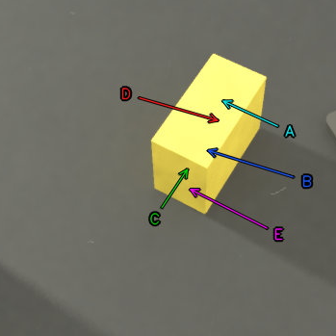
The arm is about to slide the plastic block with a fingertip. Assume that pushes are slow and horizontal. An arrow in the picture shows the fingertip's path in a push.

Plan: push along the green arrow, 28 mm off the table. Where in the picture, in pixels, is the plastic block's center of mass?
(209, 133)

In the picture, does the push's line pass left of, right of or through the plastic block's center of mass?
Through it

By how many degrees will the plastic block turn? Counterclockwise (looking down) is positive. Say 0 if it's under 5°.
0
